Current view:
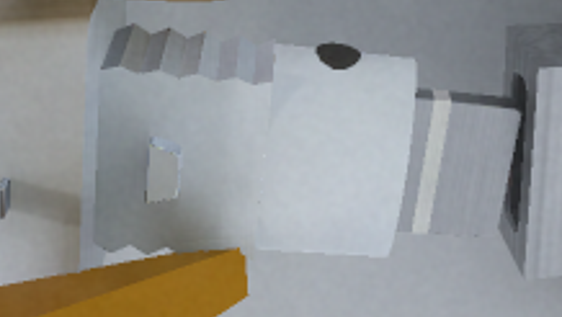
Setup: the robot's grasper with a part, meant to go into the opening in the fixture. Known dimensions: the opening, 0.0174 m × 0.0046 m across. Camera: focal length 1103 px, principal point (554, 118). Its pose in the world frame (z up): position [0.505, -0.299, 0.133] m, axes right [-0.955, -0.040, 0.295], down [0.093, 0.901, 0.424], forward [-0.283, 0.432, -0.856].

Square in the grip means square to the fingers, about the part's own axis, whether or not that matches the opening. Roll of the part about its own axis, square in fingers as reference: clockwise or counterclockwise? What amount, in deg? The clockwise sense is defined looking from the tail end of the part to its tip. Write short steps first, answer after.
Across its tip, its midline runs from (494, 228) to (519, 106)
Square in the fingers, that would run from (500, 238) to (512, 99)
So it's rolled about 26° clockwise
Answer: 26 degrees clockwise
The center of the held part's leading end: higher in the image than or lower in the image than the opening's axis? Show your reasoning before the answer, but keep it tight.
Tip at (506, 169), opening at (515, 152)
Gap along the axis ≈ 1.2 mm
Pushed straight in, it lands at (517, 168)
Its miss has a component of 15.4 px toward the bottom of the picture
Scale that way ≈ 9.39 px/mm
Offset = 15.4 / 9.39 = 1.6 mm
Answer: Lower
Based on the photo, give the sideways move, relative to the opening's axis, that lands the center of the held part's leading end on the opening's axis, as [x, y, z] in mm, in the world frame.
[0.0, -1.3, -1.1]
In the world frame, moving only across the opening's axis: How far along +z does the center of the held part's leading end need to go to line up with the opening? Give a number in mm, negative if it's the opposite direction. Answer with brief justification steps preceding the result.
Move toward the bottom of the picture ≈ -1.6 mm, along [0.03, 0.88, 0.48]
Move to the far side ≈ 0.4 mm, along [0.01, 0.48, -0.88]
z: -1.6 × 0.48 + 0.4 × -0.88 = -1.1 mm
Answer: -1.1
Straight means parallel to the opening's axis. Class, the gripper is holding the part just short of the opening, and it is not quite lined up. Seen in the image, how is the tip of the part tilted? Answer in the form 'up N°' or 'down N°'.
down 9°
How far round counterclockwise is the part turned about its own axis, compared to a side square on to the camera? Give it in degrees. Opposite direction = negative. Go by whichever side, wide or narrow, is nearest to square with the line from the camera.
-27
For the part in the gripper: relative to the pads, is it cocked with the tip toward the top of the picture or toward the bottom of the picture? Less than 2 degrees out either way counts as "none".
Down
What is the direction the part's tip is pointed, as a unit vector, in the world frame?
[-0.98, 0.16, 0.09]
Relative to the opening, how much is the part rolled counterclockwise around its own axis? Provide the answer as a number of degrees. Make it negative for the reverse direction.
-1
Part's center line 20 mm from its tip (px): (314, 153)
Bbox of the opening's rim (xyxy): [506, 74, 525, 229]
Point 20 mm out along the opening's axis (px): (325, 167)
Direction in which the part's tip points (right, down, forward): [0.96, 0.09, 0.27]
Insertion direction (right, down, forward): [0.95, -0.07, 0.30]
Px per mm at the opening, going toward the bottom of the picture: 9.4
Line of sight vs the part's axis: 76 degrees
